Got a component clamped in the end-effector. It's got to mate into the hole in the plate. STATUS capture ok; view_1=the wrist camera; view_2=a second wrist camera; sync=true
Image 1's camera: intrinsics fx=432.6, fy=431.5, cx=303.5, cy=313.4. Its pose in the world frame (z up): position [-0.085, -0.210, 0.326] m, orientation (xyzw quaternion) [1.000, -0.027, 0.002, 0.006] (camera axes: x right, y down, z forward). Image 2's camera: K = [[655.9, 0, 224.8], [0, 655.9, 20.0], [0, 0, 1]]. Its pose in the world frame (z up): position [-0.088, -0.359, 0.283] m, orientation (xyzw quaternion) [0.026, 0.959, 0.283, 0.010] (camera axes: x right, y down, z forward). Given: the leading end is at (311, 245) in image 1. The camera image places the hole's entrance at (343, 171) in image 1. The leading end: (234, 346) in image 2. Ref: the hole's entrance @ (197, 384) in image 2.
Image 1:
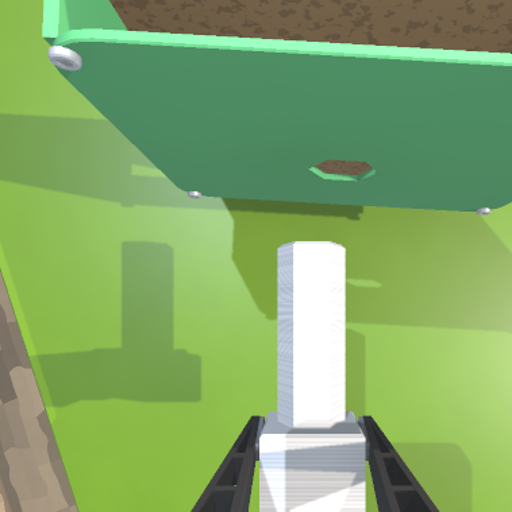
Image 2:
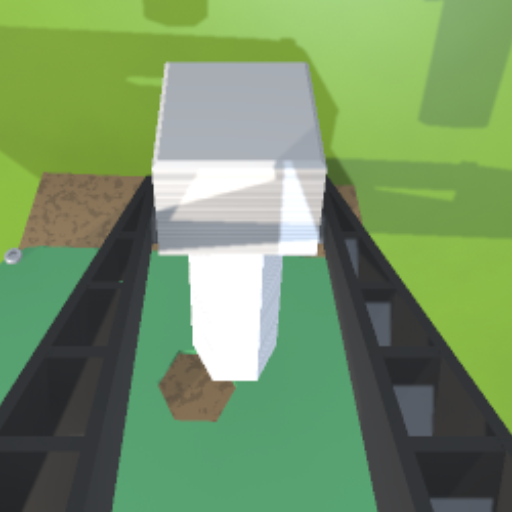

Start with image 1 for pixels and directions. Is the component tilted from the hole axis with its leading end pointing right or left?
Left
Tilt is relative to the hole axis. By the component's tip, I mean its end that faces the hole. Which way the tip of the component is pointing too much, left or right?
It points too much to the left.
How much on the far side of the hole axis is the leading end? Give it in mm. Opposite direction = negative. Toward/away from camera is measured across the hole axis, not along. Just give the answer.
-4
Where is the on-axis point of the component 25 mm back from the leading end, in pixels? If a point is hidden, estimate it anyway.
(311, 319)
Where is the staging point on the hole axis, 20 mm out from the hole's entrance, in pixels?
(340, 229)
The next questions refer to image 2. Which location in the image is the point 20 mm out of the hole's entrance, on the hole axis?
(199, 345)
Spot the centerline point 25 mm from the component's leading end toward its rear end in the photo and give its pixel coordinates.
(235, 290)
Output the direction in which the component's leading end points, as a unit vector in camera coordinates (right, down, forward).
[0.00, 0.84, 0.55]
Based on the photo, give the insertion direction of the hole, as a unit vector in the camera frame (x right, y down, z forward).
[-0.06, 0.84, 0.54]
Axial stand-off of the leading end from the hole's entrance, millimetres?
26 mm
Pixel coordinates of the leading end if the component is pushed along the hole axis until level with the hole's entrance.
(228, 398)
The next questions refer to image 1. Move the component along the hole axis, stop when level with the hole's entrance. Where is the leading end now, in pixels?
(316, 165)
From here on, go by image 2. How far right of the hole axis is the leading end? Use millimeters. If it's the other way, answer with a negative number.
10
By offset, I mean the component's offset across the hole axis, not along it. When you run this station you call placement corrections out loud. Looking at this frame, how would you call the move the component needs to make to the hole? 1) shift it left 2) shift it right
1
